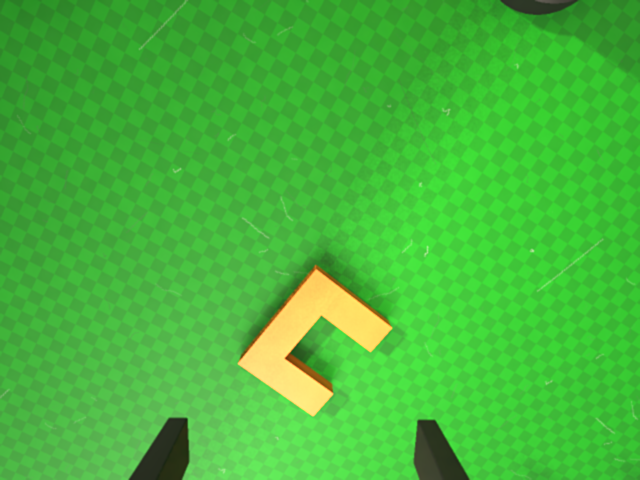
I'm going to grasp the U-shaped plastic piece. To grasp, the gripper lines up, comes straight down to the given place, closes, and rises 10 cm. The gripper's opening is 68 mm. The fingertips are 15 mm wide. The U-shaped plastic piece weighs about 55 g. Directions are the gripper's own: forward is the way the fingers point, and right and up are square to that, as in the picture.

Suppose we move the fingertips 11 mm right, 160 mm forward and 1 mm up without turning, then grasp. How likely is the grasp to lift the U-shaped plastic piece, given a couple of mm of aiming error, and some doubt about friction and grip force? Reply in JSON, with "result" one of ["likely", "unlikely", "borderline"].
{"result": "unlikely"}

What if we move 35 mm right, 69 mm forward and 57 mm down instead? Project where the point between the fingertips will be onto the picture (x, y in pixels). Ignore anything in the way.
[370, 438]

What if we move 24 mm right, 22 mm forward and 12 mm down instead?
[369, 426]
